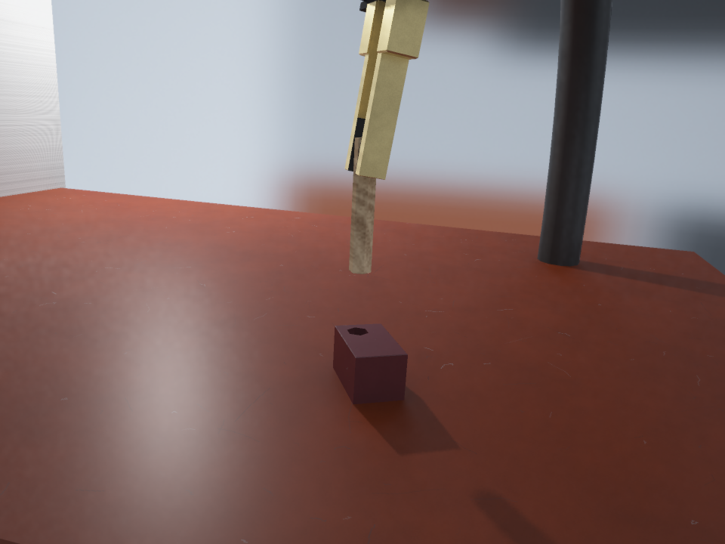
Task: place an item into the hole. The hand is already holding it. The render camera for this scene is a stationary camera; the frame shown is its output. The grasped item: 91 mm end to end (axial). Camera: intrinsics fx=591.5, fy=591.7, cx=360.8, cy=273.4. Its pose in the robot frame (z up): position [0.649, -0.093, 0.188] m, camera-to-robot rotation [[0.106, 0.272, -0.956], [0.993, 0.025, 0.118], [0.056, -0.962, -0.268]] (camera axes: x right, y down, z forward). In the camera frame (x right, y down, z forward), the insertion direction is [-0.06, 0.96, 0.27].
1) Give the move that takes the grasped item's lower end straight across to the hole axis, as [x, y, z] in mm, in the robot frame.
[-0.2, 0.9, 0.0]
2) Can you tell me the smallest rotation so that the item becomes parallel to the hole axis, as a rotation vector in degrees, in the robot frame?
[0, 0, 0]
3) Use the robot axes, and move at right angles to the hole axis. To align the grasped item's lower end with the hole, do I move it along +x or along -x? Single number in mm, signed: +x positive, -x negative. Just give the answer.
-0.2
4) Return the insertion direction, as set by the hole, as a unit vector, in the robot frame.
[0.00, 0.00, -1.00]
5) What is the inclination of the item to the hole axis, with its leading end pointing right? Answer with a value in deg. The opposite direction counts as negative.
0
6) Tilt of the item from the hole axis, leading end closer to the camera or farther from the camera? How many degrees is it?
0°
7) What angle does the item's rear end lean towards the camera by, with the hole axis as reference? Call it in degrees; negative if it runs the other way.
0
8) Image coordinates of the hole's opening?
(357, 331)
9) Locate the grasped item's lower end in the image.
(359, 271)
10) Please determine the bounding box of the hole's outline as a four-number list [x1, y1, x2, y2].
[347, 327, 368, 335]
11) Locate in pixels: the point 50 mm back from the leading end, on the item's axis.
(363, 200)
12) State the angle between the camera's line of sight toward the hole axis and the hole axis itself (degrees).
69°
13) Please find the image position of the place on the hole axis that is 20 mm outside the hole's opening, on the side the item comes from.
(359, 305)
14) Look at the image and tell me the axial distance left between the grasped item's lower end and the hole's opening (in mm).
44.8 mm
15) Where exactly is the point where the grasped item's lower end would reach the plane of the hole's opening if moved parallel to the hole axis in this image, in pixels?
(356, 331)
